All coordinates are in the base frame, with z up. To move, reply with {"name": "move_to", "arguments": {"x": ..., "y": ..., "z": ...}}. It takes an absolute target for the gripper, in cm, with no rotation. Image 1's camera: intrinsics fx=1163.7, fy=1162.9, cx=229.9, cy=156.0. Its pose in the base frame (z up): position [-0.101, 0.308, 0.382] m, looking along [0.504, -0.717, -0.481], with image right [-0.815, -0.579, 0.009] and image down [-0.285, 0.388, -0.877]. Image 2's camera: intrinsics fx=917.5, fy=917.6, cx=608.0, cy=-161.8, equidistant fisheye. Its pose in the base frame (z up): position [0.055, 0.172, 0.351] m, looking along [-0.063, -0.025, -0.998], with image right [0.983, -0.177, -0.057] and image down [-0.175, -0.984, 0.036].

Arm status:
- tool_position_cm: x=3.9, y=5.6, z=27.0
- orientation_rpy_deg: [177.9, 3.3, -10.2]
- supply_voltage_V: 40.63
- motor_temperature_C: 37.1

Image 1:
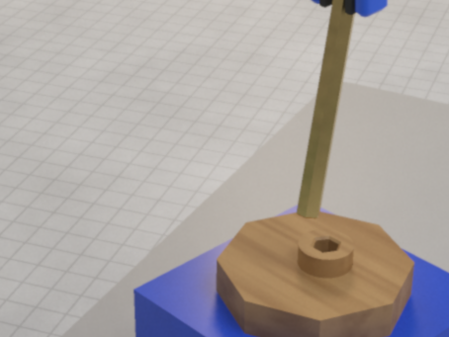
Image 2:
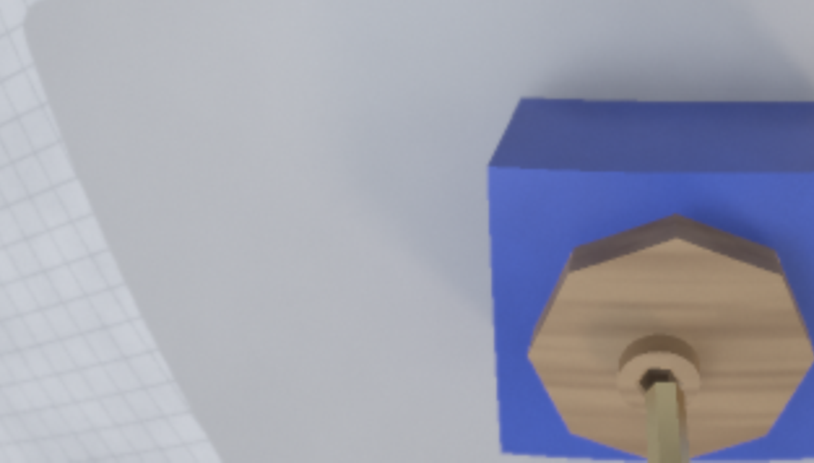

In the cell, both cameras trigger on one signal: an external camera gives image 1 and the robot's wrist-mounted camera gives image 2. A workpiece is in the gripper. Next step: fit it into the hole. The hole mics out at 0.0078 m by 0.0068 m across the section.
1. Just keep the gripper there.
{"name": "move_to", "arguments": {"x": 3.9, "y": 5.6, "z": 27.0}}
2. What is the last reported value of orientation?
[177.9, 3.3, -10.2]
